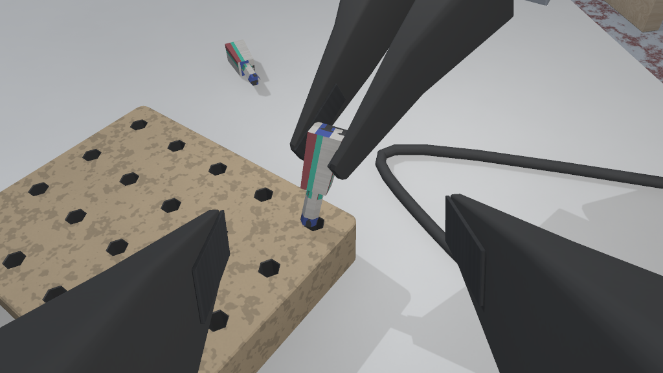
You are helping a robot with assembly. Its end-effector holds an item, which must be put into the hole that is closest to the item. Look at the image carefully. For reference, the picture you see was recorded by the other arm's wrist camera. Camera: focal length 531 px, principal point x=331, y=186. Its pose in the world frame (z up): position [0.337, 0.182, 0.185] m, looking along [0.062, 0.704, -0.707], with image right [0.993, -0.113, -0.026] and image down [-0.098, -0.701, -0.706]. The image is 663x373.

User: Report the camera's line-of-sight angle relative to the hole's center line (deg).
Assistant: 41 deg

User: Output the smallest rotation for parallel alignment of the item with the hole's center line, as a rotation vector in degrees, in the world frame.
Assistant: [16, -15, 0]

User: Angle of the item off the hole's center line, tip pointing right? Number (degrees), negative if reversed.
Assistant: -14

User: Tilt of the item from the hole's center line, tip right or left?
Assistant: Left

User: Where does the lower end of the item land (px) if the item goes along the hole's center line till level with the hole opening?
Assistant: x=308, y=227

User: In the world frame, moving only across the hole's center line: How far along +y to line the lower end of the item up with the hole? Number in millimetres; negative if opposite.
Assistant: 2

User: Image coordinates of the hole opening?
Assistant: x=314, y=223

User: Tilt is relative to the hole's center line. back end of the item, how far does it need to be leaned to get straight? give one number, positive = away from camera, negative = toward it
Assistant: -16°

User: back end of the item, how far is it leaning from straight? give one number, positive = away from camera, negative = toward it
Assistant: +16°

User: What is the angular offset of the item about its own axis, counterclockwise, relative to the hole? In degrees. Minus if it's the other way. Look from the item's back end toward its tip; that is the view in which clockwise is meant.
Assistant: 22

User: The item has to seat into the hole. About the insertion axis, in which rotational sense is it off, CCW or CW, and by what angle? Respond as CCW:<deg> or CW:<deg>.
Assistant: CCW:22

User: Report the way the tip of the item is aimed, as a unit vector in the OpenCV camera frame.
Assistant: [-0.20, 0.87, 0.45]

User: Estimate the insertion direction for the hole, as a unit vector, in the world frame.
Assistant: [0.00, 0.00, -1.00]

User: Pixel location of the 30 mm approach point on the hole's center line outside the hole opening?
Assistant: x=310, y=168

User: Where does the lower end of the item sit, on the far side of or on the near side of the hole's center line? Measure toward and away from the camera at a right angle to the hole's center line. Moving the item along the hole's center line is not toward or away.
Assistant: Near side

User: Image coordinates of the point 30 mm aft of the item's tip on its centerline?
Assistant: x=323, y=154

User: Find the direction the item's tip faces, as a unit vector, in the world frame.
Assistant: [-0.26, -0.27, -0.93]

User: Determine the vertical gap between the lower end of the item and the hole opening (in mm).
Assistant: 3 mm

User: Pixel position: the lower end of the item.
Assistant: x=308, y=222

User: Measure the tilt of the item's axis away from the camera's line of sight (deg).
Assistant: 59 deg
